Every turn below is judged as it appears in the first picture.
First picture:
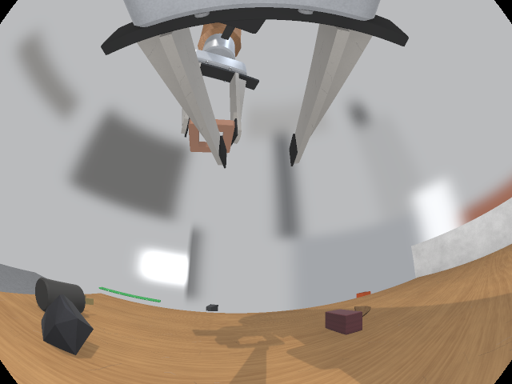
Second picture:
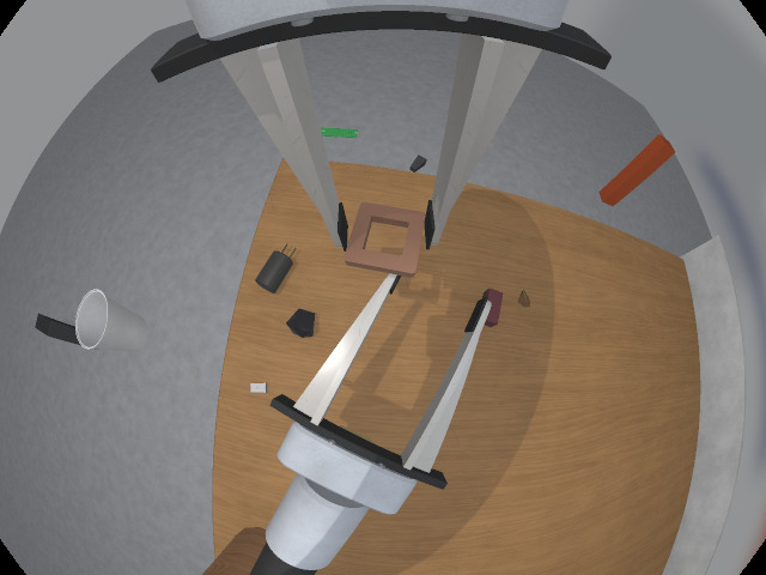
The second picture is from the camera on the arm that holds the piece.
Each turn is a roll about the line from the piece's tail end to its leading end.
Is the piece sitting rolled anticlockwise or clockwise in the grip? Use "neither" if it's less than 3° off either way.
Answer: Anticlockwise
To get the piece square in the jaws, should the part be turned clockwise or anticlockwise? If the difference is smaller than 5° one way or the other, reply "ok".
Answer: Clockwise
